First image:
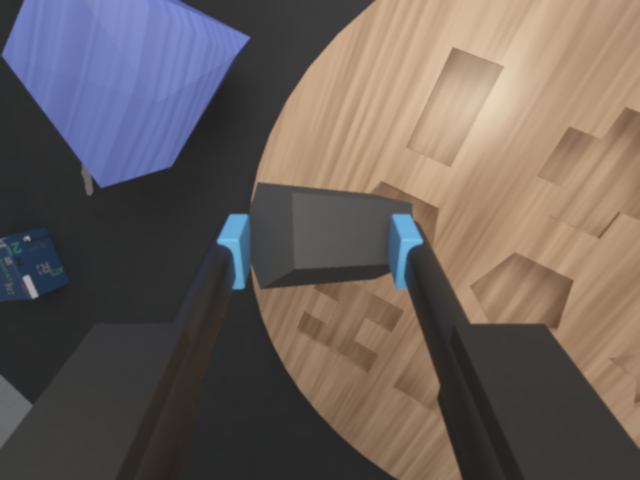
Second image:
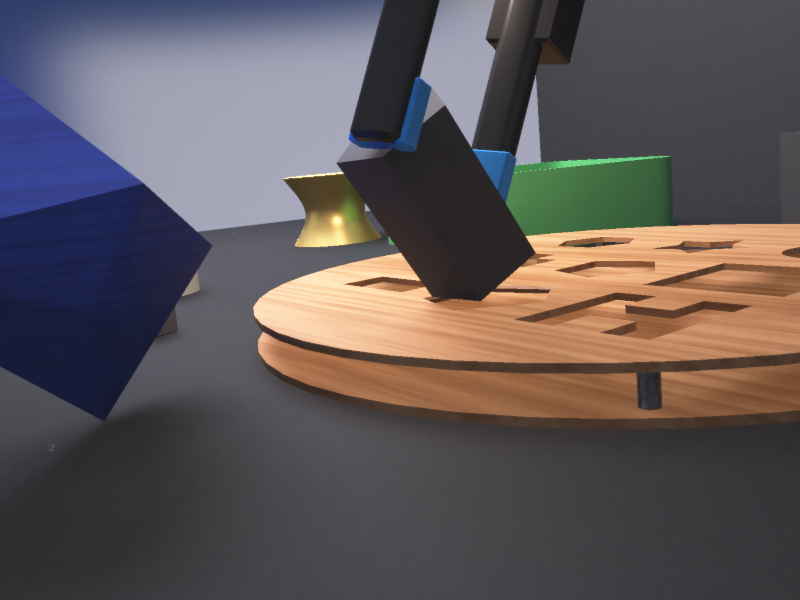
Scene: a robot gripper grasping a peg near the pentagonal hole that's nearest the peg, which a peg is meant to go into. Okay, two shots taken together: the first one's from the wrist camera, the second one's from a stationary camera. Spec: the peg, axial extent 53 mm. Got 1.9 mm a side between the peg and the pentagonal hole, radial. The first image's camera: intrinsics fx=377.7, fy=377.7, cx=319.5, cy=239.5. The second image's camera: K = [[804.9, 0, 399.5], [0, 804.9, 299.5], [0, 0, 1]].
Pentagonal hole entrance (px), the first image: [390, 231]
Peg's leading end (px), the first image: [383, 235]
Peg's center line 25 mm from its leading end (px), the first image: [335, 234]
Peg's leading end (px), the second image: [483, 264]
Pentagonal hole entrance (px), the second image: [490, 295]
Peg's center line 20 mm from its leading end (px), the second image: [451, 215]
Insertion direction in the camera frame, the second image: [0.09, 0.98, 0.17]
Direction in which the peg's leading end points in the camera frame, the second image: [0.53, 0.71, 0.46]
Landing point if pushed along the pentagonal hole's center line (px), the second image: [485, 296]
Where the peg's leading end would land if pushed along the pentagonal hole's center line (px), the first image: [389, 228]
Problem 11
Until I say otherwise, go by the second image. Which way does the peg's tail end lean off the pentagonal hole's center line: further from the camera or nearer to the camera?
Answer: Nearer
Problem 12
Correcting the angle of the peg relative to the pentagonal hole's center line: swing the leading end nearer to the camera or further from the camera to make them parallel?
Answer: Nearer
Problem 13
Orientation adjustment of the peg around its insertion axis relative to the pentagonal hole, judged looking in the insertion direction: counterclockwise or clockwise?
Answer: clockwise
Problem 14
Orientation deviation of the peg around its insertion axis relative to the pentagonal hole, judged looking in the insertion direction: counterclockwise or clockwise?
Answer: counterclockwise
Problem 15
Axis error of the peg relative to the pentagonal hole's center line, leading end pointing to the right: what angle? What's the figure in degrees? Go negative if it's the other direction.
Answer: 25
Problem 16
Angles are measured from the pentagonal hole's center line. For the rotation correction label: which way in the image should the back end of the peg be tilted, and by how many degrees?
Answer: Right, 25°
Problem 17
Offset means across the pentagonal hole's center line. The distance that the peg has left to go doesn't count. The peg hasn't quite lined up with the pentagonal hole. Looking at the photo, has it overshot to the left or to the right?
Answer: It has overshot to the left.
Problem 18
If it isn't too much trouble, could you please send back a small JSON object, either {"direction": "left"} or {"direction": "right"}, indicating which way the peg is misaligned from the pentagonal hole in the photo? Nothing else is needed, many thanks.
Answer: {"direction": "left"}
